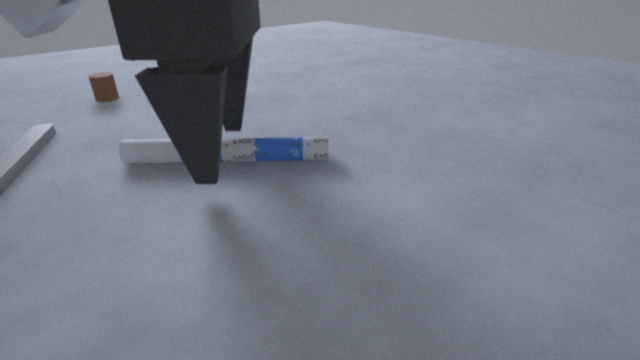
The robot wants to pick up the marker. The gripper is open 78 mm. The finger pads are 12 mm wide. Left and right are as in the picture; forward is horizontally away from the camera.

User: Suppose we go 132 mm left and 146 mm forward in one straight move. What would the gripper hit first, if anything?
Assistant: The marker
